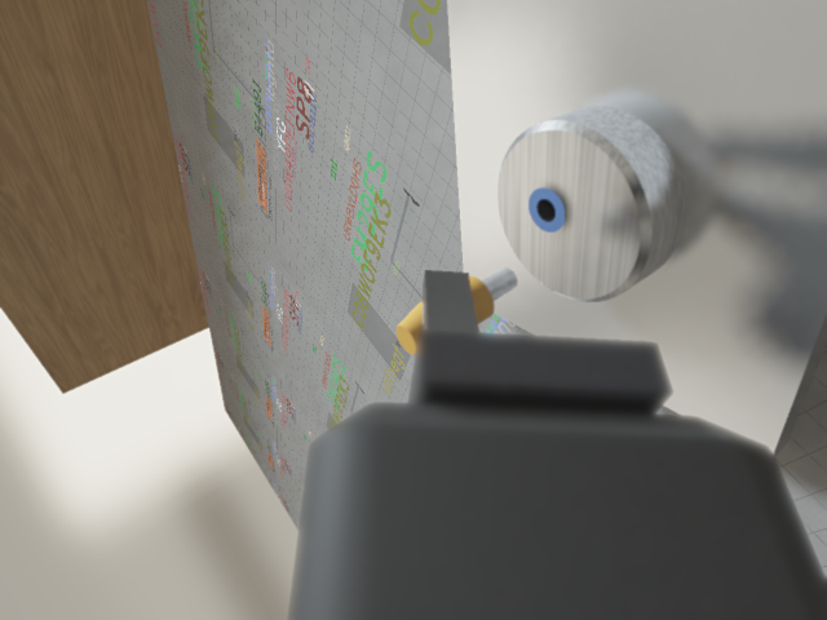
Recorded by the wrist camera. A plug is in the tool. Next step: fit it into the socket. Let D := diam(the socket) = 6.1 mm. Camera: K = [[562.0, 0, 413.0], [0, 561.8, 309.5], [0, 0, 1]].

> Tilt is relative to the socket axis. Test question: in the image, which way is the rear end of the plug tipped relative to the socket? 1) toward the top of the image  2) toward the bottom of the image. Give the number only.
2
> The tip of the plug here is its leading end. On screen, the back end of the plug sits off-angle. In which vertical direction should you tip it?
Up
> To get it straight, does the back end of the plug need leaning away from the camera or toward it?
Toward the camera
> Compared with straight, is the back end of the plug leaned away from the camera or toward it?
Away from the camera
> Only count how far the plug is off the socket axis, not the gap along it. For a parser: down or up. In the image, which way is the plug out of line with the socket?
down
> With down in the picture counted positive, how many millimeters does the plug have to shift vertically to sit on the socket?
-10 mm
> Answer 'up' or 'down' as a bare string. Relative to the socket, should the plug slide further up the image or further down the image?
up
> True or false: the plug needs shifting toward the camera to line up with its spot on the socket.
True
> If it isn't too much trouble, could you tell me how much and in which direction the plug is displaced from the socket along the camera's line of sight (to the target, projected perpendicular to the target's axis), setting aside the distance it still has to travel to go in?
3 mm away from the camera
